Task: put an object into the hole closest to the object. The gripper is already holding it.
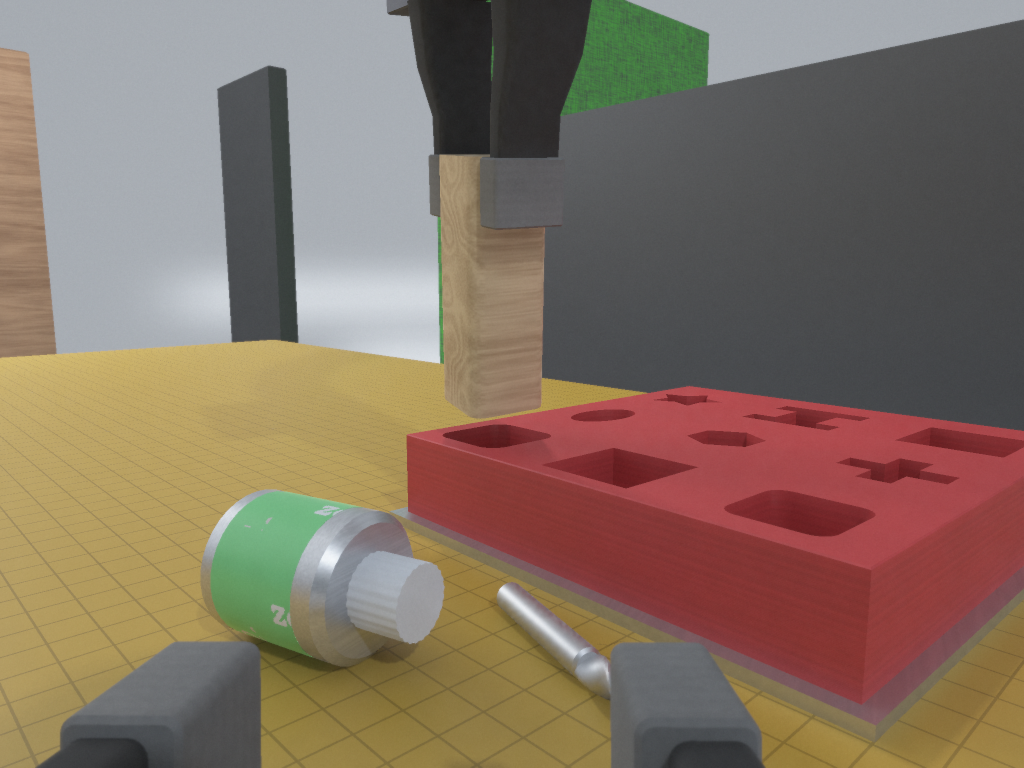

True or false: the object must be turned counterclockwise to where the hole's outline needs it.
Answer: True
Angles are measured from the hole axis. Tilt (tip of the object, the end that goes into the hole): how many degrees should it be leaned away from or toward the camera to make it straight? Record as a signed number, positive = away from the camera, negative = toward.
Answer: -10°
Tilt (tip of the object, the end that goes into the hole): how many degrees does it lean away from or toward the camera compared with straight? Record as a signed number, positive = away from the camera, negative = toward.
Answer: 10°
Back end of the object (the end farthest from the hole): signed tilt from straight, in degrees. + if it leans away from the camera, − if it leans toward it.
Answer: -10°
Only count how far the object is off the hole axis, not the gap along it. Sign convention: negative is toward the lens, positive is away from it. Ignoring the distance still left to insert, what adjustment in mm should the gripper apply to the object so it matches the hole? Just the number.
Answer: 2.3
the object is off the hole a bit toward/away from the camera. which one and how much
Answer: toward, 2.3 mm
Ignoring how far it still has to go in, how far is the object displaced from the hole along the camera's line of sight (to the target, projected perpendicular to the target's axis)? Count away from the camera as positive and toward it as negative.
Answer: -2.3 mm
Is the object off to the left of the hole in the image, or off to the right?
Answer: It's off to the left.
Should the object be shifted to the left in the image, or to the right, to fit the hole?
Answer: It should be shifted to the right.
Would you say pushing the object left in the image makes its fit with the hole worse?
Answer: Yes
